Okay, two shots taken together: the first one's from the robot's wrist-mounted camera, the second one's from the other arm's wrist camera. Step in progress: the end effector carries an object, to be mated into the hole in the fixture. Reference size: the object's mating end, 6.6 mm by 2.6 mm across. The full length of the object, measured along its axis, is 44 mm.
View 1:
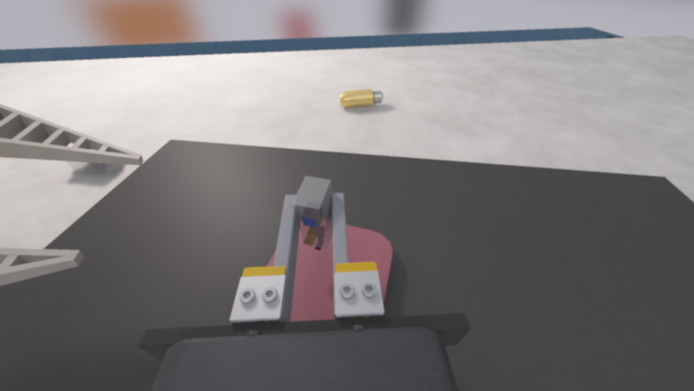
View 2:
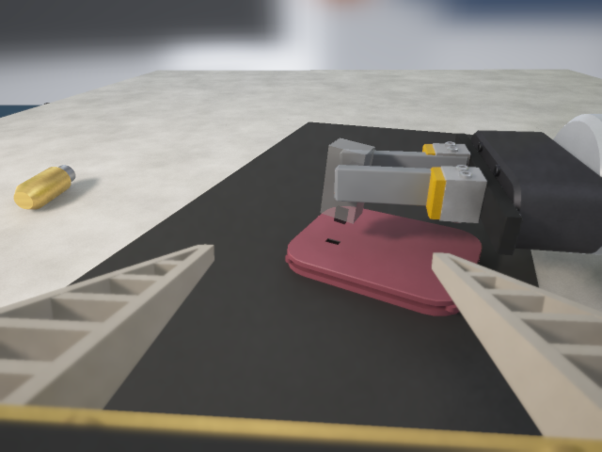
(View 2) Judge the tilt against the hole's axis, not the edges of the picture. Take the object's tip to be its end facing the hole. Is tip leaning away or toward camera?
away
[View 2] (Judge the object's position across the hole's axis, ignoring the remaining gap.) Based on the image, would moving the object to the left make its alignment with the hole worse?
No
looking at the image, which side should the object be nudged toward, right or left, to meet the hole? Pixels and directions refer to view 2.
left
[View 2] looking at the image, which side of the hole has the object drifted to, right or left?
right
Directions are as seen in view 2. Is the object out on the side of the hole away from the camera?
Yes
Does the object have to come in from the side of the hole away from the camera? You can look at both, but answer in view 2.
Yes
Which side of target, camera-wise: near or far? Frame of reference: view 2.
Far.
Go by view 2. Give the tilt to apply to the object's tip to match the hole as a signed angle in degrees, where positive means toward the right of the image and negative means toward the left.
+6°
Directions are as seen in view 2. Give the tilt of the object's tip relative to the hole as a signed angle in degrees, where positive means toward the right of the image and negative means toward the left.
-6°
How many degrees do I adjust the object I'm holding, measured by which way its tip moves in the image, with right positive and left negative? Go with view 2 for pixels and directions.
6°
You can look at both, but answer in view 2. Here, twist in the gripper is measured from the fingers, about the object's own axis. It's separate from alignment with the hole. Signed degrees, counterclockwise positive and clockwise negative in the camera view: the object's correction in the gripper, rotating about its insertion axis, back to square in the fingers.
18°
